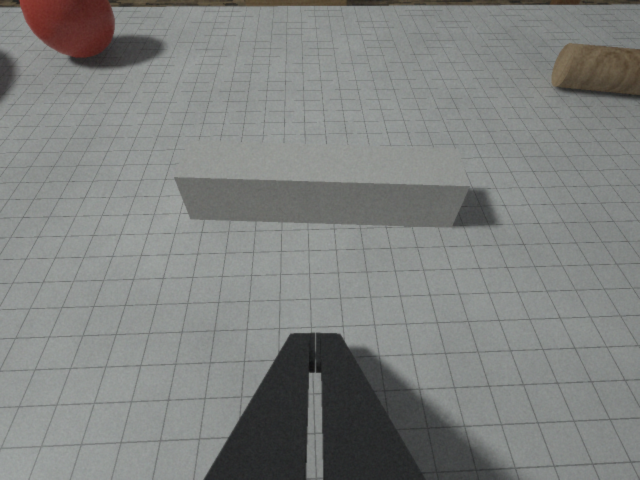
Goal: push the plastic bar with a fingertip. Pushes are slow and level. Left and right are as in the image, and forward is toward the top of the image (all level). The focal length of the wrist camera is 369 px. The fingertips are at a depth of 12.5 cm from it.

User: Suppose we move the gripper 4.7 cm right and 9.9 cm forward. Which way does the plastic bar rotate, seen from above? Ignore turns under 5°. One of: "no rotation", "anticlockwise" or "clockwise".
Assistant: anticlockwise
